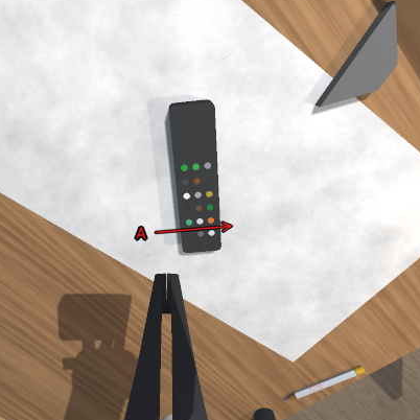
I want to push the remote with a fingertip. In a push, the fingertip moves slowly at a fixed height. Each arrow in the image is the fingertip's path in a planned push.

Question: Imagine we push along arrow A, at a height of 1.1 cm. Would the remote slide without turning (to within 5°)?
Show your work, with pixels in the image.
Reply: The push goes from (155, 232) to (231, 226).
In the image, it goes mostly right.
The center of mass is at (196, 181).
The push's line passes below the center of mass.
Pushing right, below the center of mass, turns it counterclockwise.
Answer: No.
